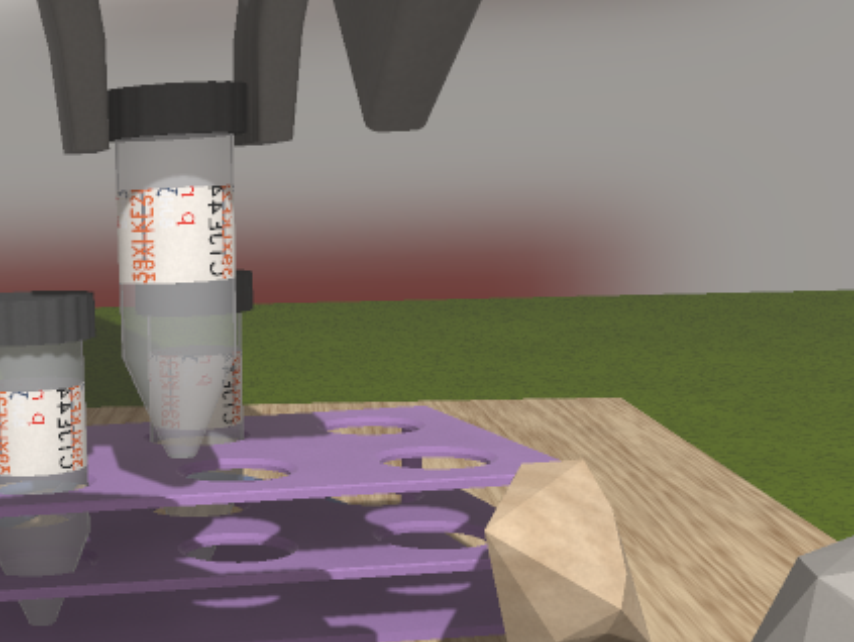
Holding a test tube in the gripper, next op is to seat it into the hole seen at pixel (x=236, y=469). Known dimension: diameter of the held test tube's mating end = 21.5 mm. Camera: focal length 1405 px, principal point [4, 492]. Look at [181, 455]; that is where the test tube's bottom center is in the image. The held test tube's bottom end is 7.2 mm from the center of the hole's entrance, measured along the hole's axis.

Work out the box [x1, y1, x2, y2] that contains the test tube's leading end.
[167, 453, 196, 458]
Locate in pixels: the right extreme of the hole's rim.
[290, 468]
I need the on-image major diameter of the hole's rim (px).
108 px
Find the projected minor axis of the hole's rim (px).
21 px
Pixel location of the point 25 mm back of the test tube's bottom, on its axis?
[178, 324]
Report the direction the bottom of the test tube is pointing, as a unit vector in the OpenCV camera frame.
[0.05, 0.98, 0.20]
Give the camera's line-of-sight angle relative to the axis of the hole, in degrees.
79°
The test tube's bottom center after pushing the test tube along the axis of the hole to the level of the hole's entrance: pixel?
[182, 492]
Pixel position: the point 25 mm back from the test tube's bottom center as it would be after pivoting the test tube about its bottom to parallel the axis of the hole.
[178, 324]
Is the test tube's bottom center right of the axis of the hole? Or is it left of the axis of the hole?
left
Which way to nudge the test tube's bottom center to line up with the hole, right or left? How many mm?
right, 10.7 mm
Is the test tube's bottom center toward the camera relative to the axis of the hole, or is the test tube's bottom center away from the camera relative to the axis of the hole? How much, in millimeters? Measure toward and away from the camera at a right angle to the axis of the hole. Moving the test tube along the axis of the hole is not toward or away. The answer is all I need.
toward, 21.4 mm
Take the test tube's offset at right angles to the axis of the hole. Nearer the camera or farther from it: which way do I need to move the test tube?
Farther from it.
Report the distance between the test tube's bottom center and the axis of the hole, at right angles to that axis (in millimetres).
23.9 mm
